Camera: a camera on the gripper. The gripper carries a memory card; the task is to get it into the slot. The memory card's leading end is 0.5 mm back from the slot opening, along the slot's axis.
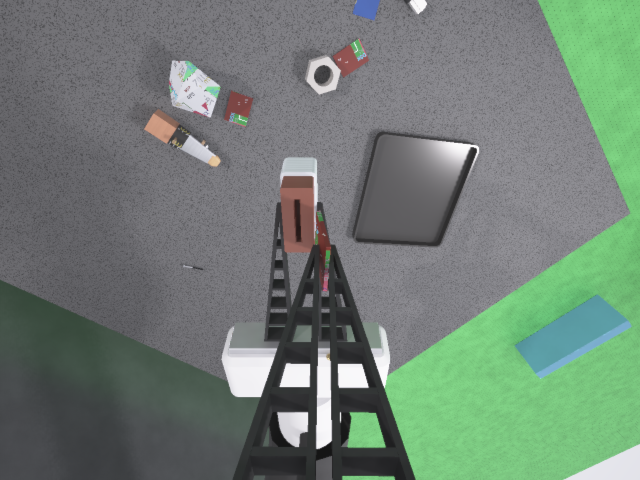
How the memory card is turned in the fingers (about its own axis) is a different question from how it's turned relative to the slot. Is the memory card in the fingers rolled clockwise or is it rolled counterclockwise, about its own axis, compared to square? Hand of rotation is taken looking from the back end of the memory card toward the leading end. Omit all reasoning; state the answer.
Clockwise

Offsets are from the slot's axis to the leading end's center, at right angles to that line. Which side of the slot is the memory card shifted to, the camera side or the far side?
The far side, 4.5 mm.

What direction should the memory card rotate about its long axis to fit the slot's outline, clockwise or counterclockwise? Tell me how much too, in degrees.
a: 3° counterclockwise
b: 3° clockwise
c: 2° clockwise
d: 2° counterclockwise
a

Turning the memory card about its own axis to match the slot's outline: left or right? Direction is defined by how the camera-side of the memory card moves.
Left

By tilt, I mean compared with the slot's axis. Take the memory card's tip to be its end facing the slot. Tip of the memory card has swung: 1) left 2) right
1

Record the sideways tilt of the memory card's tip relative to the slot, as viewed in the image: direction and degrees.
Left, 8°
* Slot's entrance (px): (297, 222)
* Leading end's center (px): (317, 231)
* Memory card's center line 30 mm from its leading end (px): (325, 267)
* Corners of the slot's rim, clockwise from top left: (294, 200), (299, 200), (301, 242), (296, 242)
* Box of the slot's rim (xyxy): [294, 200, 301, 242]
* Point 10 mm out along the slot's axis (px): (296, 232)
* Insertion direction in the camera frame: [0.01, -0.56, 0.83]
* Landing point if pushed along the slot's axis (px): (317, 231)
